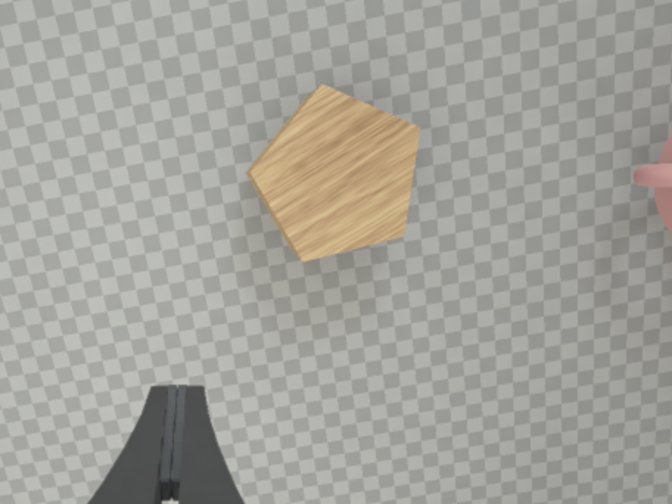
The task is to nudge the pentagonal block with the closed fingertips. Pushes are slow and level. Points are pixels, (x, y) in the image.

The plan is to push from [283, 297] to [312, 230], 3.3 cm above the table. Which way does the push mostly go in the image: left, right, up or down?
up

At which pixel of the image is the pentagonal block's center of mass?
[330, 178]

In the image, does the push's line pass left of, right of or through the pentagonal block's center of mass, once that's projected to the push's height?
Through it

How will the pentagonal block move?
It slides along with almost no turn.
